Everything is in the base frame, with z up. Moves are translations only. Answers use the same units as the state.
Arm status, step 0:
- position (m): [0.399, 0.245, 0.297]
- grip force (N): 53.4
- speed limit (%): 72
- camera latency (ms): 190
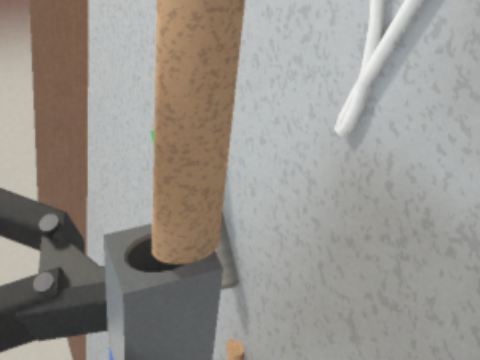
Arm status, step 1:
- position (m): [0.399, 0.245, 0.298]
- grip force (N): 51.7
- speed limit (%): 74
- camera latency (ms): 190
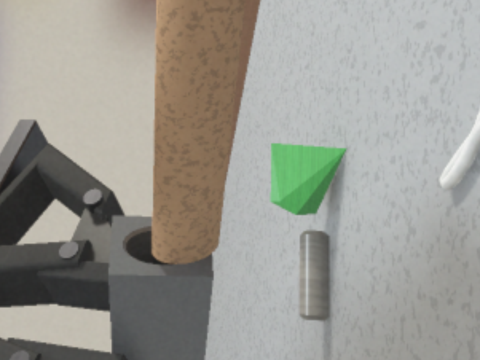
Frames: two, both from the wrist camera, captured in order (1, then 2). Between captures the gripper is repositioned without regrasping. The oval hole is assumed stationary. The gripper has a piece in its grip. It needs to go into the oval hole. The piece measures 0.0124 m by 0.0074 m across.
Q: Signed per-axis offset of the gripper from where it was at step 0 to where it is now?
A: [0.000, 0.000, 0.001]
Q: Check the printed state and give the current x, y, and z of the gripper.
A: [0.399, 0.245, 0.298]
